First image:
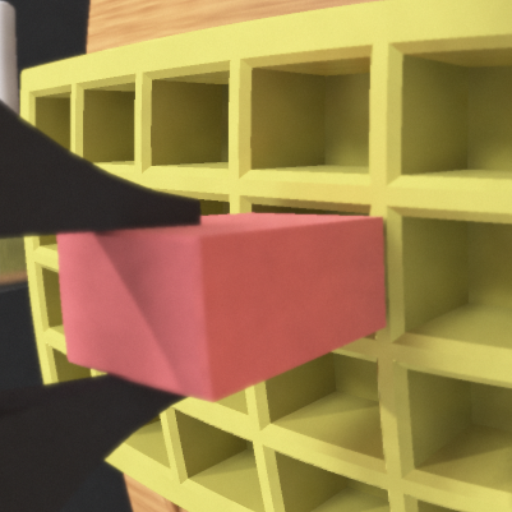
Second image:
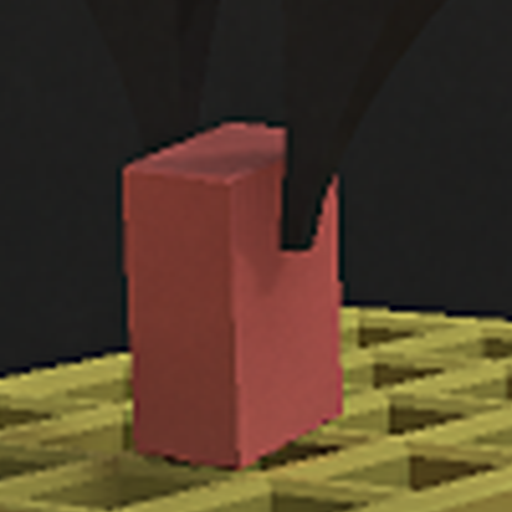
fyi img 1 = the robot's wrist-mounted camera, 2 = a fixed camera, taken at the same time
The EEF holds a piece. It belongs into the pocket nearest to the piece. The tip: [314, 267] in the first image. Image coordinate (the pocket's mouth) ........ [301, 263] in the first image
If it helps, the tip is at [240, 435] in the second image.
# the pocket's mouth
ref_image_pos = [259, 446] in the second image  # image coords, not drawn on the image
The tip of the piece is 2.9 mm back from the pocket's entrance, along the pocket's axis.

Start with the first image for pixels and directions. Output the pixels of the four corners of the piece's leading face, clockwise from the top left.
[254, 216], [381, 220], [384, 321], [258, 307]
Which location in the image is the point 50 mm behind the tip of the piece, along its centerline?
[121, 307]
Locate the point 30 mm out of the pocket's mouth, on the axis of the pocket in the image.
[188, 290]
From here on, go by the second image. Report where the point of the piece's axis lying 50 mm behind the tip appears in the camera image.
[229, 150]
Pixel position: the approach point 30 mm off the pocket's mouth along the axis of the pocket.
[258, 273]
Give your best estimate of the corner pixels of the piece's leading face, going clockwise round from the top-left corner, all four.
[141, 453], [241, 402], [336, 418], [238, 471]
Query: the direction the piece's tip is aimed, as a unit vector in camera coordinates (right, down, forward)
[0.07, 0.96, 0.26]
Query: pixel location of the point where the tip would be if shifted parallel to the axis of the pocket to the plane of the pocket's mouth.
[240, 452]
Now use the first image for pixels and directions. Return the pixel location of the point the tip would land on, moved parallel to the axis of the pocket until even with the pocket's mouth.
[324, 264]
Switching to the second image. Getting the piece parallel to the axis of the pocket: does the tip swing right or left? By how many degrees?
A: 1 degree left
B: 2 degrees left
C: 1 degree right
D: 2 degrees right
B
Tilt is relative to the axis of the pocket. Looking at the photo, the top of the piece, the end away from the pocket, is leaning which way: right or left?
left
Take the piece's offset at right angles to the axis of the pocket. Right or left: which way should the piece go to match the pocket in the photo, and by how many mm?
Right, 3 mm
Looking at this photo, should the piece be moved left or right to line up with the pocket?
It should be moved right.
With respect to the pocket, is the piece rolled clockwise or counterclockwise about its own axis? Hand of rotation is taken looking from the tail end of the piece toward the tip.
Counterclockwise
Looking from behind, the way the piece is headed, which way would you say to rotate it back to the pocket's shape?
Clockwise.
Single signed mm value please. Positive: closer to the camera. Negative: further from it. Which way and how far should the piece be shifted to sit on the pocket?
-6
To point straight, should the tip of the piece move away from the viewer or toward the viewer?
toward
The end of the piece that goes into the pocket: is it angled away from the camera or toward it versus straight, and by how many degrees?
Away from the camera, 9°
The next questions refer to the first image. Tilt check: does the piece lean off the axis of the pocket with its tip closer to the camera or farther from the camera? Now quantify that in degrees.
Farther, 9 degrees
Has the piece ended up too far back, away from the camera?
No
